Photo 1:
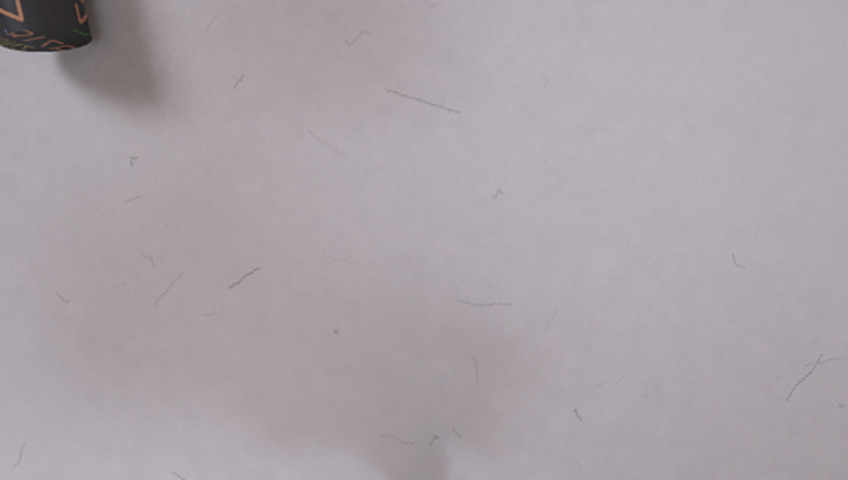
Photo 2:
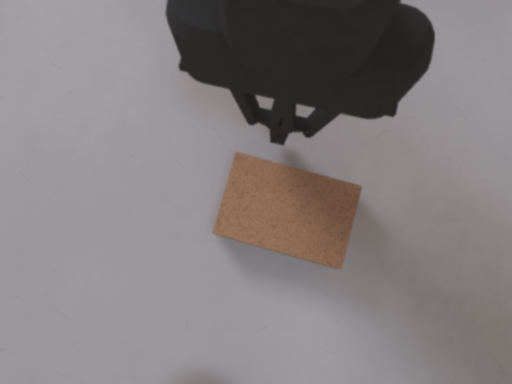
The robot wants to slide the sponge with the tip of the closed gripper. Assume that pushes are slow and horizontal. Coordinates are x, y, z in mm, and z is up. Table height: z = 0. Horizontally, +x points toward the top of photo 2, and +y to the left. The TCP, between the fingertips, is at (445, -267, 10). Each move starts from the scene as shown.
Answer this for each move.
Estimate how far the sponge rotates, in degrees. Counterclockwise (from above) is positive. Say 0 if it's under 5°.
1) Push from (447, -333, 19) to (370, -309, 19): -30
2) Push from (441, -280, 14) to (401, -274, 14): 0
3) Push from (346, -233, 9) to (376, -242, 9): -12
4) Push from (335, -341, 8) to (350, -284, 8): -18
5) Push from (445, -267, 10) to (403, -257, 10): 14
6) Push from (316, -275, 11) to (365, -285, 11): 10
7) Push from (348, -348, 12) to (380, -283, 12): 0
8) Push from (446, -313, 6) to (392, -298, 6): -15
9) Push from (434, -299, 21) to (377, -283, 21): -20
